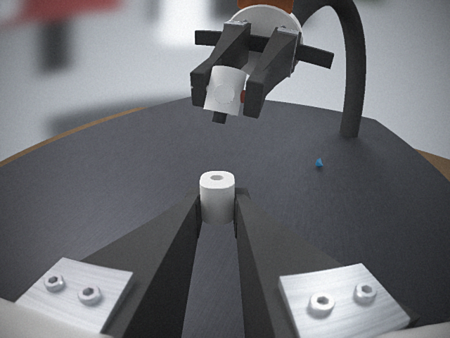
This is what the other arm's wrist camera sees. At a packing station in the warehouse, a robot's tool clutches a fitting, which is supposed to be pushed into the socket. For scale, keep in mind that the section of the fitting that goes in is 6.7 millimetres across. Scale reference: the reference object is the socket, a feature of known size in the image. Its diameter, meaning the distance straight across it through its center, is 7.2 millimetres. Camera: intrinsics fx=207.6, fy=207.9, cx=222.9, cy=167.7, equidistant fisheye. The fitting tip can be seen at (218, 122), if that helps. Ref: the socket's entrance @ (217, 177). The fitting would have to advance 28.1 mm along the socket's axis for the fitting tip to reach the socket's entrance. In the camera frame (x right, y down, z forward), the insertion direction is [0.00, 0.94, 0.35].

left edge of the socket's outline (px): (210, 177)
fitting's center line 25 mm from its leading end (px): (228, 75)
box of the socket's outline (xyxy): [210, 174, 223, 180]
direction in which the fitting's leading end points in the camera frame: [-0.21, 0.95, 0.23]
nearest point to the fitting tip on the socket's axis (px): (216, 123)
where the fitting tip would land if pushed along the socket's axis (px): (218, 174)

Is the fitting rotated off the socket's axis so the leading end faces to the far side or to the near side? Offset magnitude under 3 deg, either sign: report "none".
near side

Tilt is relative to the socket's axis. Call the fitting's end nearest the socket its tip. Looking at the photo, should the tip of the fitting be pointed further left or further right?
It should be pointed further right.

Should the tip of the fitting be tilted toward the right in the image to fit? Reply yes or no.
yes

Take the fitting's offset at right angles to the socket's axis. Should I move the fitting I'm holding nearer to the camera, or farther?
I should move it nearer.

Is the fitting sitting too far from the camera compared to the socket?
Yes

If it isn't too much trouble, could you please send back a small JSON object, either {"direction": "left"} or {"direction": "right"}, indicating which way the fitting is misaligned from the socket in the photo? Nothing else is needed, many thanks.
{"direction": "right"}

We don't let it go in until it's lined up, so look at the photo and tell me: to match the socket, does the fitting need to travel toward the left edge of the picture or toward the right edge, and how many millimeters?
Toward the left edge, 0.9 mm
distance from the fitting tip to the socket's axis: 3.7 mm
